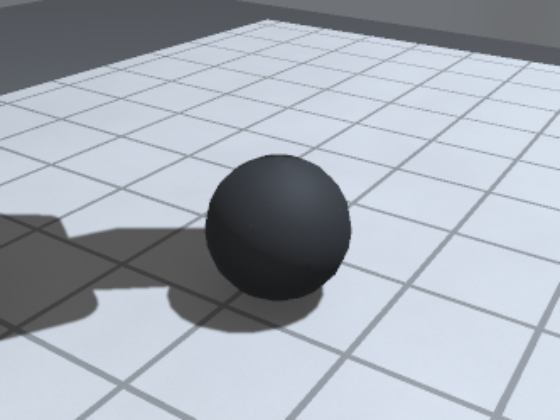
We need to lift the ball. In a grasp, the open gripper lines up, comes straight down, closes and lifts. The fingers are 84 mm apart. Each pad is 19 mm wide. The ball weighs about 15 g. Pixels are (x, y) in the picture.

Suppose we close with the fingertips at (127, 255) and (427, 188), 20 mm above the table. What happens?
It's held firmly, and lifts cleanly.
